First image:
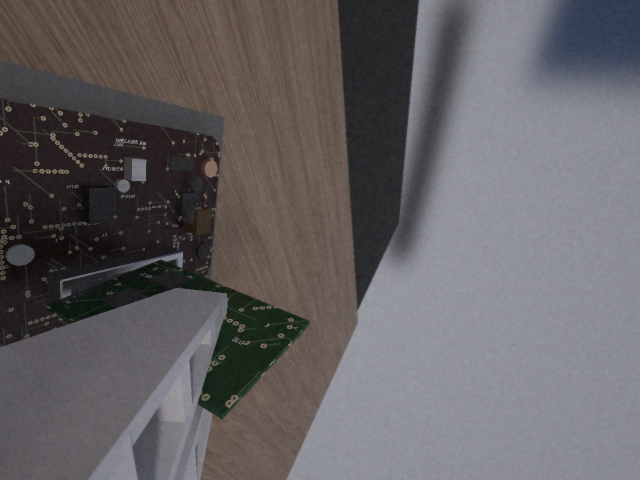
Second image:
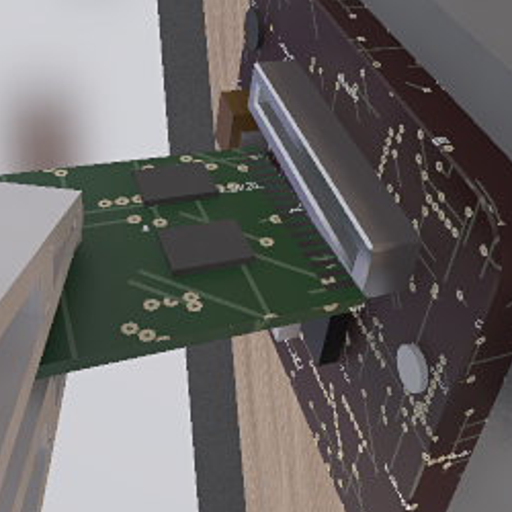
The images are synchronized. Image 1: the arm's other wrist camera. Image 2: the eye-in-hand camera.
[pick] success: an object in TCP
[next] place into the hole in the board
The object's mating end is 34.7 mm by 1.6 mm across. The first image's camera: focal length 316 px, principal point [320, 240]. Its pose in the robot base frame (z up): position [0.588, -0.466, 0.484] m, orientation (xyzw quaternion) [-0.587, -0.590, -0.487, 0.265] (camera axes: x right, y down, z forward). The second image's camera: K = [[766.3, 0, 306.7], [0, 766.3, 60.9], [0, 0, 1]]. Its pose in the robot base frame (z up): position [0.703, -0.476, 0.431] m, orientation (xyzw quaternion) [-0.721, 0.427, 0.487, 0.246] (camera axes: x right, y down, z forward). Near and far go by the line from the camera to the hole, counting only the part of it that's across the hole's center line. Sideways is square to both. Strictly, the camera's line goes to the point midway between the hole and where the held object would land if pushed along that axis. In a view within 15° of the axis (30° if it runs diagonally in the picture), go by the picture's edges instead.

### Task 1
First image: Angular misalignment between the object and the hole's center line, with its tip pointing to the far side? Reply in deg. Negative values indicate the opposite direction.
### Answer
0
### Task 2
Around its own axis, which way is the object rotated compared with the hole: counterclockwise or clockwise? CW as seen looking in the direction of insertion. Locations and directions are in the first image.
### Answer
counterclockwise
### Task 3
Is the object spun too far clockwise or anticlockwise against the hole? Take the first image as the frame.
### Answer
anticlockwise
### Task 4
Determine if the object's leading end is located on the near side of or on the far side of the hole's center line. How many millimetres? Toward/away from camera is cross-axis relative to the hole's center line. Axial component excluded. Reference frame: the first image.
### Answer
7 mm to the near side
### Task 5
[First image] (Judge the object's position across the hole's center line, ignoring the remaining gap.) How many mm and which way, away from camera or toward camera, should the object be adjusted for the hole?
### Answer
7 mm away from the camera.
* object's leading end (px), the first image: [111, 280]
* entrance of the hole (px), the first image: [132, 275]
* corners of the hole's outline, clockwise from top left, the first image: [72, 287], [177, 259], [177, 266], [72, 296]
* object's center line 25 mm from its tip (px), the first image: [167, 308]
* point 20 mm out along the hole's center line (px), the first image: [174, 294]
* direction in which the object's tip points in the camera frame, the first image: [-0.88, -0.26, 0.38]
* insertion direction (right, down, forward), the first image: [-0.88, -0.26, 0.38]
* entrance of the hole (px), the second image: [298, 166]
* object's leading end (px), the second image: [305, 215]
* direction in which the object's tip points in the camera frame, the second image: [0.91, -0.06, 0.40]
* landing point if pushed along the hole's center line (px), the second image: [319, 213]
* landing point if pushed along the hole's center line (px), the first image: [107, 278]
